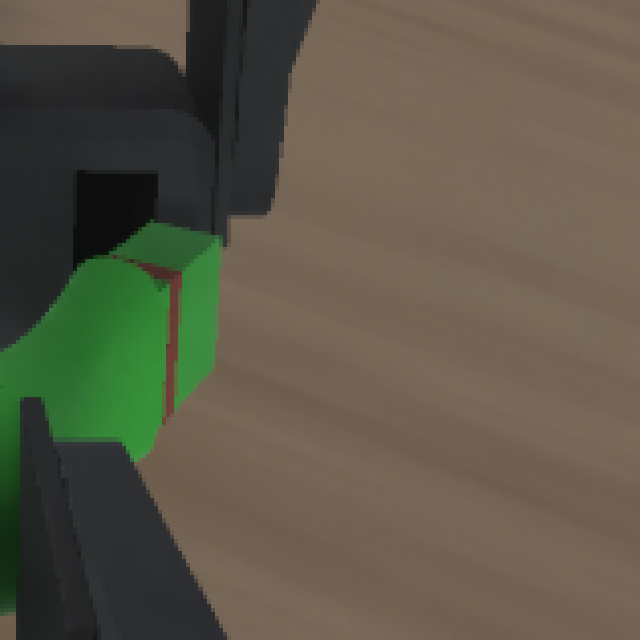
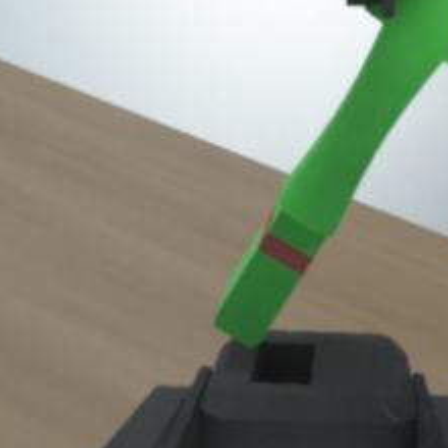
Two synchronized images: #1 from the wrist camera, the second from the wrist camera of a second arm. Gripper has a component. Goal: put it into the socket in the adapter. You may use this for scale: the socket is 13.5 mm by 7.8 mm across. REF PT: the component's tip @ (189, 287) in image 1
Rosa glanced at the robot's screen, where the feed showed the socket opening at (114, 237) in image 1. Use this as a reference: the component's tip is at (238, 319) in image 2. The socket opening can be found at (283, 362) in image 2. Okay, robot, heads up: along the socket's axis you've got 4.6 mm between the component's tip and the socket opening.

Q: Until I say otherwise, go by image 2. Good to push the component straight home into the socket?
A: No. Swing the component's back end 29° left and 9° away from the camera, pivoting on its tip. Move the component 6.3 mm right and 3.1 mm toward the camera. Then guide it straight in.
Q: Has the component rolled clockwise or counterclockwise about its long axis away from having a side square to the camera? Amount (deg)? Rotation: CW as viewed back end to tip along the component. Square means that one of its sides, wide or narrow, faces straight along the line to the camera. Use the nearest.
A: counterclockwise, 6°
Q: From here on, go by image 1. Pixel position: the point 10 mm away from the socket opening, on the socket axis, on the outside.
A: (127, 288)
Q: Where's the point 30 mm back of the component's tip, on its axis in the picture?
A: (58, 411)
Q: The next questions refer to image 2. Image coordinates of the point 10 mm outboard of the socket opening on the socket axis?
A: (286, 287)
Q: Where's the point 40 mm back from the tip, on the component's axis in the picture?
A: (392, 71)
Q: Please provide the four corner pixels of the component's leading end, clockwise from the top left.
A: (226, 293), (260, 313), (250, 348), (213, 326)
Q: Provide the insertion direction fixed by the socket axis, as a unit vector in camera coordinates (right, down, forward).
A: [-0.03, 1.00, 0.02]
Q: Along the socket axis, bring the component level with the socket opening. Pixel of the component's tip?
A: (237, 353)
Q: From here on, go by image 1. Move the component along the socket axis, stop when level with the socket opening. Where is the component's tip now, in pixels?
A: (181, 264)
